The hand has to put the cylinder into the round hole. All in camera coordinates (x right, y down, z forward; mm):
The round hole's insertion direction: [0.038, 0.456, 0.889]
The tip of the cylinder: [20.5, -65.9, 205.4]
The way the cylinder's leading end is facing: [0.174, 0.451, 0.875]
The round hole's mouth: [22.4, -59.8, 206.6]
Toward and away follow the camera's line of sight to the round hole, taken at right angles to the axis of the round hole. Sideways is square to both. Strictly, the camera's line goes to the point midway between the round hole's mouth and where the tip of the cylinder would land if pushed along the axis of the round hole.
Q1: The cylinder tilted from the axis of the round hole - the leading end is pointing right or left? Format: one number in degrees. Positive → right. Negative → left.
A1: 8
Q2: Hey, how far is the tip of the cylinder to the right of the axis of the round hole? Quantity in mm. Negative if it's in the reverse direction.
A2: -2.3
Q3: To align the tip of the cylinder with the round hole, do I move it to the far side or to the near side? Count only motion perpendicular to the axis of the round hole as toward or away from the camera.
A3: near side
